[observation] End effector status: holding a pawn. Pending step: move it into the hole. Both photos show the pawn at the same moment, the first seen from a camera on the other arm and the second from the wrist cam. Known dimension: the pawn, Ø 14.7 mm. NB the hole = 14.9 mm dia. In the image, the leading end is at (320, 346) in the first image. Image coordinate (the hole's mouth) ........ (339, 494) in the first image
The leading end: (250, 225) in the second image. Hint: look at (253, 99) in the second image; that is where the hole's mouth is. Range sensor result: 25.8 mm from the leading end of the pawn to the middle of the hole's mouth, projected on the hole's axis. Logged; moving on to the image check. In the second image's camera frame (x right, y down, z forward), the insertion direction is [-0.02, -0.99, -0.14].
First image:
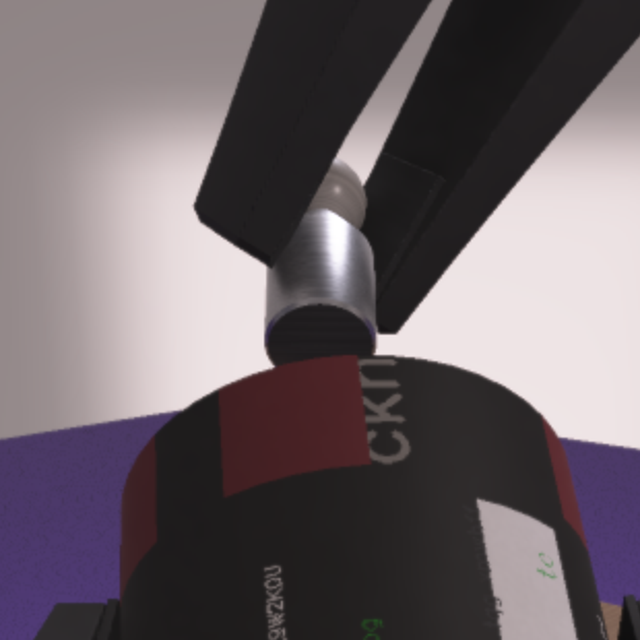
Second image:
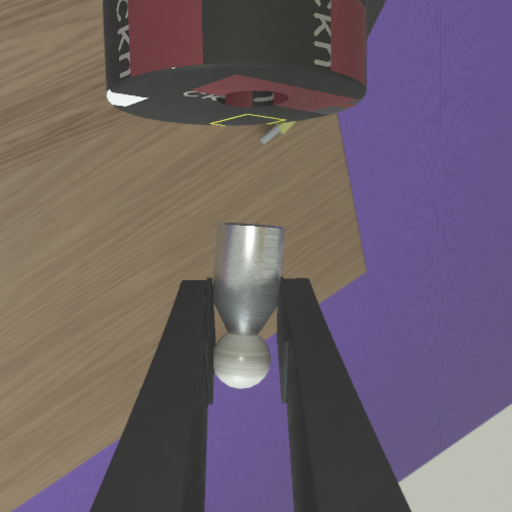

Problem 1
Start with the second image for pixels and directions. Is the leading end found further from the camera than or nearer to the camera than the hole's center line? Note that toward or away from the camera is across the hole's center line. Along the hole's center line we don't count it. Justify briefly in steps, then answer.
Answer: The second image: leading end at (250, 225), hole at (253, 99)
The first image: leading end at (320, 346), hole at (339, 494)
Let g be the gap along the axis, d the offset away from the second image's camera, and s the offset to the right in the second image
s ≈ -0.9 mm
In the second image it looks 25.5 mm out along the axis: 0.98 g + 0.22 d = 25.5
In the first image it looks -0.3 mm across the axis (right is positive): -0.71 d - 0.7 s = -0.3
Solving: g = 25.7 mm, d = 1.3 mm
Answer: further
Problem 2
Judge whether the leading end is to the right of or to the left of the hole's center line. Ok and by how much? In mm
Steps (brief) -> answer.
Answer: Leading end at (250, 225), hole at (253, 99)
Gap along the axis ≈ 25.8 mm
Pushed straight in, it lands at (248, 100)
Its miss has a component of 4.3 px to the left
Scale that way ≈ 4.78 px/mm
Offset = 4.3 / 4.78 = 0.9 mm
Answer: left, 0.9 mm
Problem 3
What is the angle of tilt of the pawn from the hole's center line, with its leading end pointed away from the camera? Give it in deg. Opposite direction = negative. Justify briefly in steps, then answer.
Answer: If it were straight, the pawn would be seen about 89° from end-on
It's seen about 88° from end-on
Its back end leans 89 - 88 = 1° nearer to the camera, so its leading end points further from the camera
Answer: 1
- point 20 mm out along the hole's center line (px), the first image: (325, 370)
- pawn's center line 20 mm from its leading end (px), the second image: (244, 316)
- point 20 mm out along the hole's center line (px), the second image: (254, 197)
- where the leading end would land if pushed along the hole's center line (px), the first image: (337, 503)
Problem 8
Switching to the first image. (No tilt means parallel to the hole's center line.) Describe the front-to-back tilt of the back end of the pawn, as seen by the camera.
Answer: Leaning away from the camera
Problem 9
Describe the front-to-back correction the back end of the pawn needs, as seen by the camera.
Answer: Leaning toward the camera
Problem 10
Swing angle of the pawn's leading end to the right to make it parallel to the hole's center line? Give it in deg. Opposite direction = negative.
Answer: 4
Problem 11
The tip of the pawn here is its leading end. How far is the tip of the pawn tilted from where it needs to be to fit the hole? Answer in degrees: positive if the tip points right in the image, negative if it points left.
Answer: -4°
